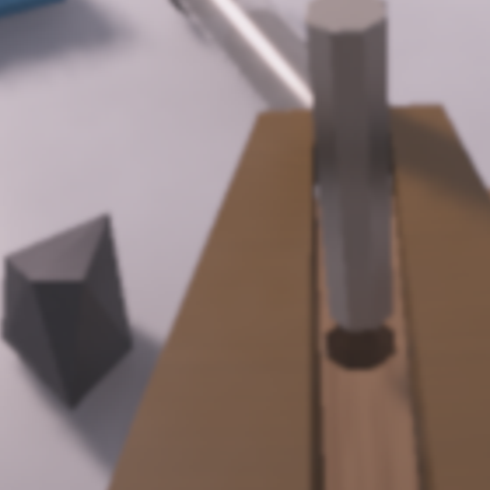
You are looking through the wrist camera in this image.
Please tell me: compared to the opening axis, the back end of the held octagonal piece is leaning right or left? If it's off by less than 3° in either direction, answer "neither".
neither

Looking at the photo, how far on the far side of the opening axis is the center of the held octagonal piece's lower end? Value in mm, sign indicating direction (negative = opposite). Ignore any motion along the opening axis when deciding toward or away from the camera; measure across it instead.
1.0

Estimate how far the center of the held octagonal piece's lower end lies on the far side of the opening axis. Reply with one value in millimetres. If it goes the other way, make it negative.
1.0

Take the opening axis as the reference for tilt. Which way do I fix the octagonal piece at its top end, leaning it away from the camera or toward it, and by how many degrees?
Away from the camera, 3°

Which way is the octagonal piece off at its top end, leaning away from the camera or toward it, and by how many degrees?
Toward the camera, 3°

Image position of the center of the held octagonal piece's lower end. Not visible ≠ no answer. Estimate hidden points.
[361, 306]

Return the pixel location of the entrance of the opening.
[360, 343]

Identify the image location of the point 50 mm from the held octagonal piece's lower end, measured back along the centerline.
[348, 59]

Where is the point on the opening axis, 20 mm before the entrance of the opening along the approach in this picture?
[352, 258]

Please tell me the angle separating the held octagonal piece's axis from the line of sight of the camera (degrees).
40°

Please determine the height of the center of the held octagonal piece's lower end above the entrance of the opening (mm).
8.0 mm

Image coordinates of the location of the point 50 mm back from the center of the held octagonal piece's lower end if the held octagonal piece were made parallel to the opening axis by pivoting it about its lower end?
[340, 48]

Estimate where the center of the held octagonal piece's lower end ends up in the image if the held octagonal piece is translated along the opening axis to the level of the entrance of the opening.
[363, 338]
